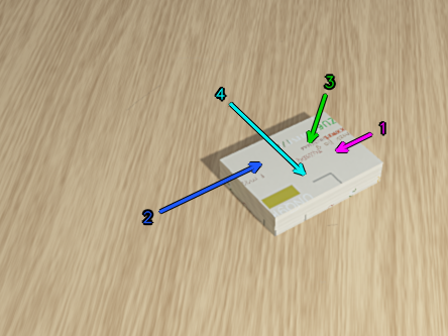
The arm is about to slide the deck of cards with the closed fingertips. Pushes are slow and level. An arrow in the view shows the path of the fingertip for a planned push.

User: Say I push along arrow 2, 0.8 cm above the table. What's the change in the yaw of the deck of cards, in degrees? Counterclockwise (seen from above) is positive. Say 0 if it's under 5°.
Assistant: -15
